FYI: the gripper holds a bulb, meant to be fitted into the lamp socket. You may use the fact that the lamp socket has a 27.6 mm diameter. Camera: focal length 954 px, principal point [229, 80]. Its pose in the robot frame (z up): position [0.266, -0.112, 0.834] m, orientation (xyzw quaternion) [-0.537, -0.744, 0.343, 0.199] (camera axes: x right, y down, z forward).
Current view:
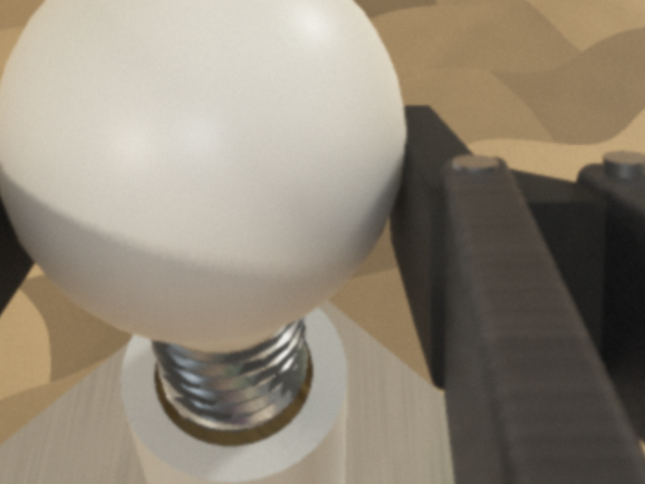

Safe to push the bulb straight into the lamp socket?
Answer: Yes. It's lined up and straight, so push it straight in.
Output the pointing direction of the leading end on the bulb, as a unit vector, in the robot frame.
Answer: [0.00, 0.00, -1.00]
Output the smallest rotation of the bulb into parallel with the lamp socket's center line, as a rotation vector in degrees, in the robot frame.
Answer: [0, 0, 0]
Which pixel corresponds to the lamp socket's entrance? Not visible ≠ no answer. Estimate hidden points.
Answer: [233, 369]
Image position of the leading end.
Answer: [233, 364]
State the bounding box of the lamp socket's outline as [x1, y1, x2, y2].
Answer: [154, 301, 312, 445]
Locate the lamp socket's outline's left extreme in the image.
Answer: [154, 381]
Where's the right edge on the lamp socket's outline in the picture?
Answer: [311, 358]
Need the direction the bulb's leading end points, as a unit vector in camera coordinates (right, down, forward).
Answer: [0.08, 0.72, 0.69]
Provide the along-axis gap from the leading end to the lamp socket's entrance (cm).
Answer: 0.12
